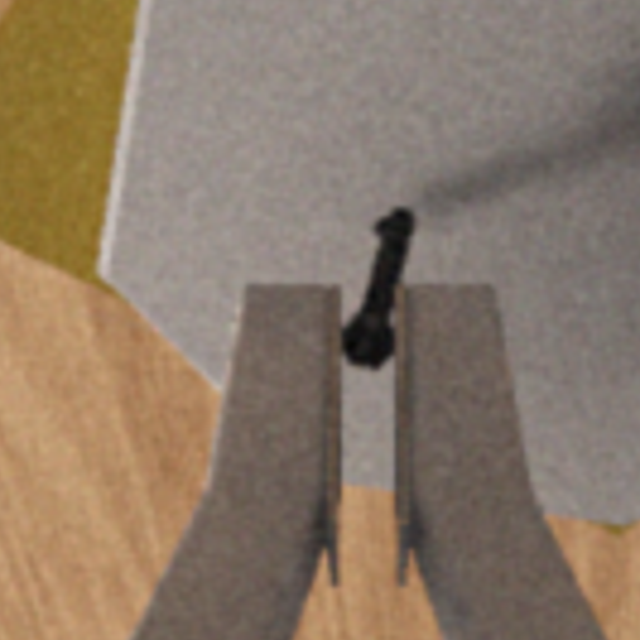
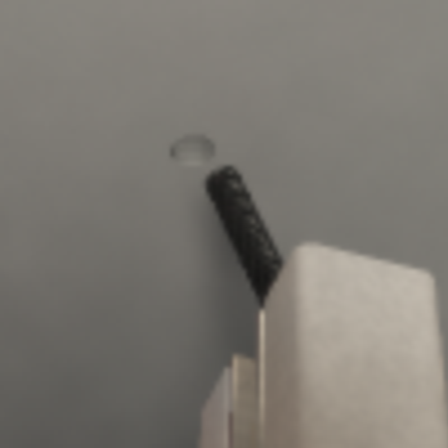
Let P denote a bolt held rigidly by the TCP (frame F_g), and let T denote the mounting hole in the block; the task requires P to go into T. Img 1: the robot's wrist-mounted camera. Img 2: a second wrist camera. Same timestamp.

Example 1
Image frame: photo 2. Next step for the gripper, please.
Tilt the bolt's back end 14° left and 4° away from the camera, pivoting on its tip. Shift the bolt 2 mm left and 2 mm toward the camera. Then push it straight in.
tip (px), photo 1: (401, 219)
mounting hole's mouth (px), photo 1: (390, 228)
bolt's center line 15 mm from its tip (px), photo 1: (378, 302)
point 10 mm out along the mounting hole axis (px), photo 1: (391, 299)
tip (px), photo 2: (221, 179)
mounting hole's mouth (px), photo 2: (193, 151)
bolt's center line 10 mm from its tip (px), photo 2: (265, 269)
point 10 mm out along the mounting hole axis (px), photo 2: (203, 253)
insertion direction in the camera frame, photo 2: [-0.11, -0.84, 0.53]
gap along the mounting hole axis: 1 mm
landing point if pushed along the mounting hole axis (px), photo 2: (220, 165)
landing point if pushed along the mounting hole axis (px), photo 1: (401, 209)
